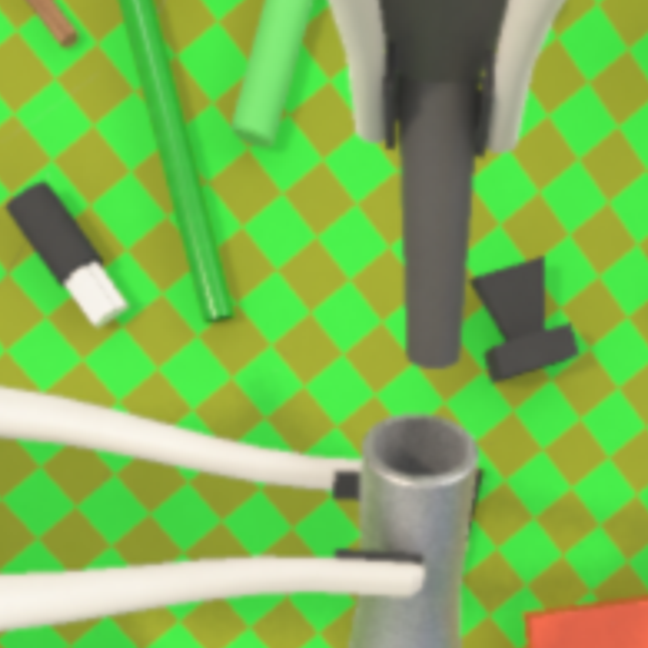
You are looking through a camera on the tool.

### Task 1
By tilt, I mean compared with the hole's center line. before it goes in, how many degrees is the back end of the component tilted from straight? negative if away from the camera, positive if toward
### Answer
-2°
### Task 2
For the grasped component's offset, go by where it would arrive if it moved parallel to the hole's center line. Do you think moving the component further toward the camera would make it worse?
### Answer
No
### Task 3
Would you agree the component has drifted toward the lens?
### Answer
No
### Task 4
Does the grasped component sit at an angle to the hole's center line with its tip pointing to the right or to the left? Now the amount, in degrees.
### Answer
right, 3 degrees
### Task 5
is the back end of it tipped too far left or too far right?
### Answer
left
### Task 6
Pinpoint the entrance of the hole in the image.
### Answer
(420, 446)
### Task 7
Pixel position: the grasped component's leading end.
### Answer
(433, 355)
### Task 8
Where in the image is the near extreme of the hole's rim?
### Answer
(417, 477)
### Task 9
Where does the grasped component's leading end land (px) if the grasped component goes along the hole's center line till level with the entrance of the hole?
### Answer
(430, 395)
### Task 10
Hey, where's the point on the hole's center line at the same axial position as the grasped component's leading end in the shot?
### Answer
(423, 405)
